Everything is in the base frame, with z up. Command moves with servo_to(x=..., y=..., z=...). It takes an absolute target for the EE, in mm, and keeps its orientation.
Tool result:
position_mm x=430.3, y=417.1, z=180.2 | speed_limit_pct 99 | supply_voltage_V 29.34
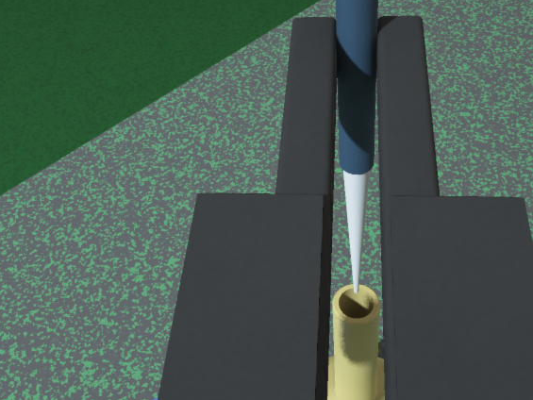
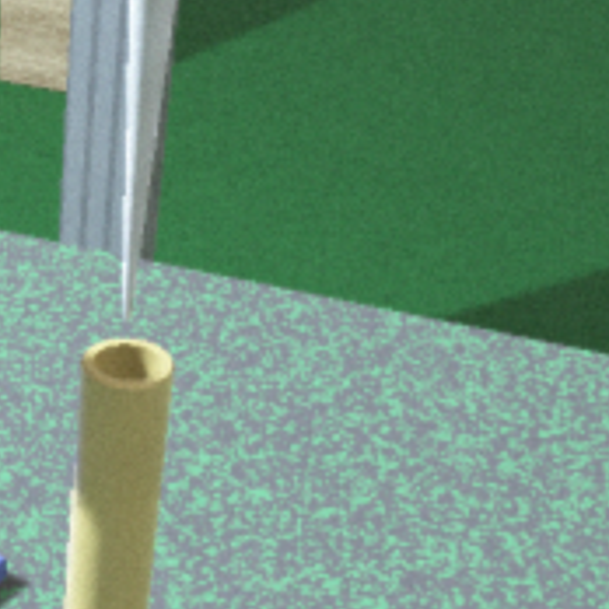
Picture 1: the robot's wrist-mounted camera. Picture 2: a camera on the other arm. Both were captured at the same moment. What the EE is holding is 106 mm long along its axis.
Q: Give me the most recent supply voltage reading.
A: 29.34 V
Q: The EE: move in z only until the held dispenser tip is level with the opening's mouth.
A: servo_to(x=430.3, y=417.1, z=173.4)
